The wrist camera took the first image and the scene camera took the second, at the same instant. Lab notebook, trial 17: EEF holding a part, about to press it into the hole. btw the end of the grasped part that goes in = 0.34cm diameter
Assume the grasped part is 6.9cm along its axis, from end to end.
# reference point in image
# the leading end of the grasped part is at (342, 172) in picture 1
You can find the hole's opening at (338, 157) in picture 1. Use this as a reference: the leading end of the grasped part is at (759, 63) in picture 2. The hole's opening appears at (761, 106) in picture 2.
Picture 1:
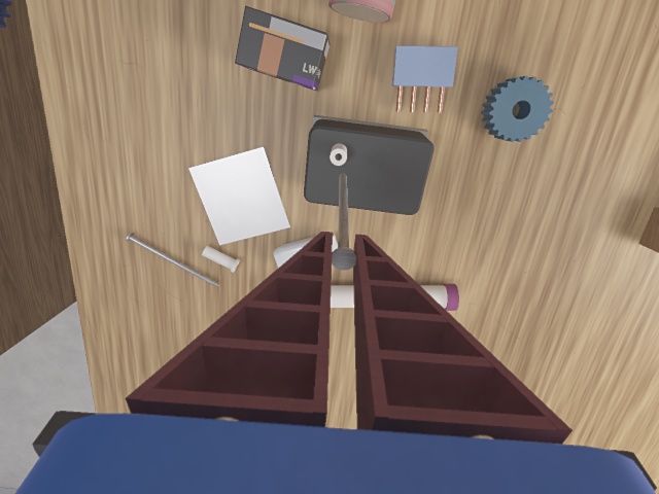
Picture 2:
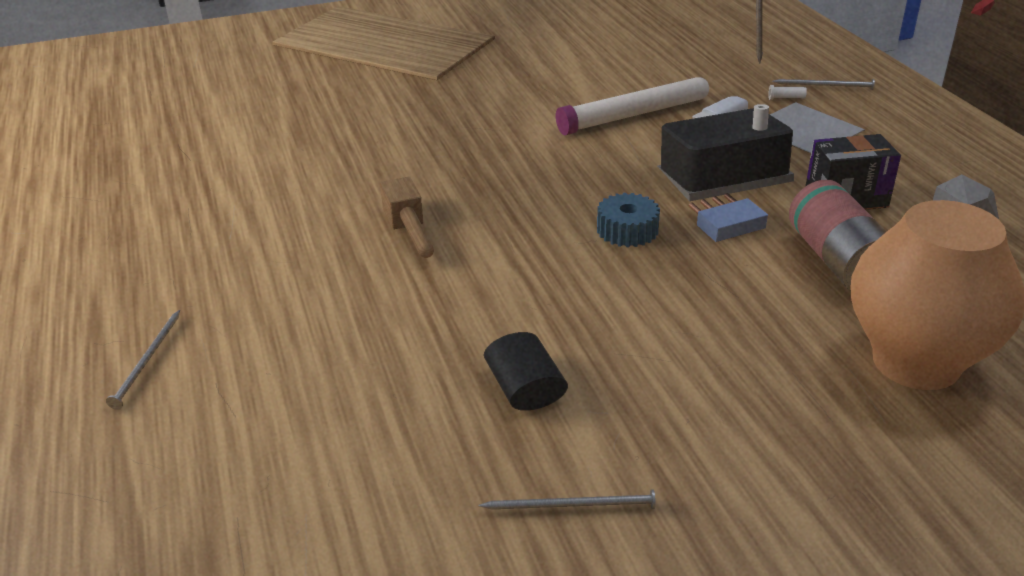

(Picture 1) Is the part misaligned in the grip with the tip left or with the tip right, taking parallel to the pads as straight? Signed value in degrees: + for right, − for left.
0
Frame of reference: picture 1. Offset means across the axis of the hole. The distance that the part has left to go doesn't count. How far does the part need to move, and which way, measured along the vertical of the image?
1.0 mm toward the top
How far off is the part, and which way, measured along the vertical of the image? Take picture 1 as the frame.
1.0 mm toward the bottom
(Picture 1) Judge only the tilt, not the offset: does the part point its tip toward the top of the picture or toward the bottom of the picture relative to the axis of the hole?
Up
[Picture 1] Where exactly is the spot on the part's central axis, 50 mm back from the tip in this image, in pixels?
(343, 226)
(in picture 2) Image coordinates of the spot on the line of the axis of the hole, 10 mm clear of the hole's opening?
(762, 90)
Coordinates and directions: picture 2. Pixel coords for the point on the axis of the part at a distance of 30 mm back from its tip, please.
(759, 10)
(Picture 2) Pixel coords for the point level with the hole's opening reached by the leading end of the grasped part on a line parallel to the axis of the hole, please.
(756, 107)
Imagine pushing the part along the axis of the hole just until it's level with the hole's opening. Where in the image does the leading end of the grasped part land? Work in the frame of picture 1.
(343, 159)
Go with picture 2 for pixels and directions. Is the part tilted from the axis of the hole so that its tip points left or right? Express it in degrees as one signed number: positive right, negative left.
4
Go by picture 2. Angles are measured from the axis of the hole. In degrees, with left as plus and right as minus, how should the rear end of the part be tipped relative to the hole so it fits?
-4°
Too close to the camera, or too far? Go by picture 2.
Too close.
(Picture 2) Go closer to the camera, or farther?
Farther.
